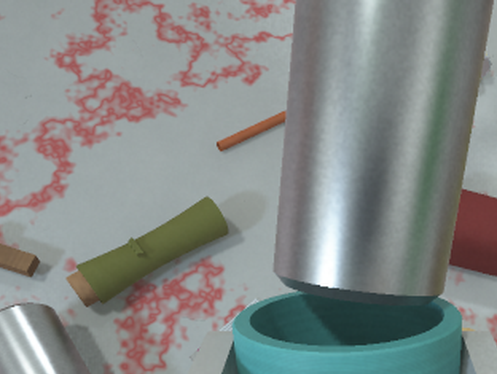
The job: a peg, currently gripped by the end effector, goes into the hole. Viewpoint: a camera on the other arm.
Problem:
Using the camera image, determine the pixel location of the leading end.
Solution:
(357, 291)

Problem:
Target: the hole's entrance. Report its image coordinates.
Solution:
(346, 313)

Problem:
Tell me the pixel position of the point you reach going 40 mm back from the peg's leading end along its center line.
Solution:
(391, 18)

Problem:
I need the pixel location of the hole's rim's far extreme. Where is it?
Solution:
(346, 289)

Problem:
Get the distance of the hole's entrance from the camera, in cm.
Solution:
8.9 cm

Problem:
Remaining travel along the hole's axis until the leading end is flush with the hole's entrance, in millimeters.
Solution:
2.5 mm

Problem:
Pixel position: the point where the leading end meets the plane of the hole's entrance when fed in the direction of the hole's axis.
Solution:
(357, 305)

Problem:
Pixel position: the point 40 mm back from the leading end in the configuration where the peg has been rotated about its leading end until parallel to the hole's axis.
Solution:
(349, 6)

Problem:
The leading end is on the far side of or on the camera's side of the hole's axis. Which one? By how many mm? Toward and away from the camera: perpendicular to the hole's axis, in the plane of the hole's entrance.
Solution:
far side, 4.1 mm

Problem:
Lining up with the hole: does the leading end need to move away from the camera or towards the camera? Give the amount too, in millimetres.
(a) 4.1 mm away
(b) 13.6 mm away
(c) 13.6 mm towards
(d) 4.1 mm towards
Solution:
d

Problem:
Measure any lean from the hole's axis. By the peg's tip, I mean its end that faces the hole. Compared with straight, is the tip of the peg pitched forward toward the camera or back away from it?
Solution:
The tip is pitched forward toward the camera.
